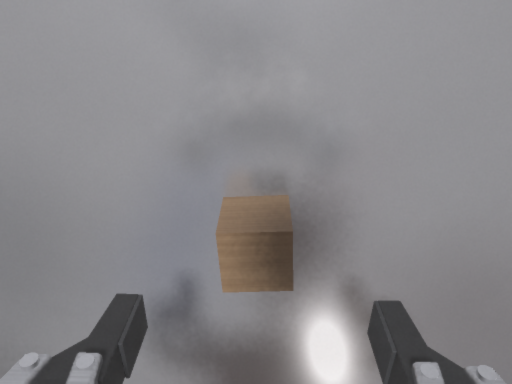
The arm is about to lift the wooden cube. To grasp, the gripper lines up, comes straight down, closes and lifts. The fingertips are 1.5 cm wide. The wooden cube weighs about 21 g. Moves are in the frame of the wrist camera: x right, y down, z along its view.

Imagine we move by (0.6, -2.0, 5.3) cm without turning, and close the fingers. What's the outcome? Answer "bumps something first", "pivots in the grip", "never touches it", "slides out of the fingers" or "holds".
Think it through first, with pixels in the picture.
Open fingertips: (189, 235) and (348, 239)
Their height above the table: 1.1 cm
Way in: clear.
The fingers overlap it by 2.2 cm from their tips.
Width at the pads: 3.2 cm
Once gripped, the pads press on it head-on.
Weight: about 21 g
Center of mass: (256, 242), 0.1 cm horizontally from the middle of where it's gripped
The pads can hold that.
Answer: holds
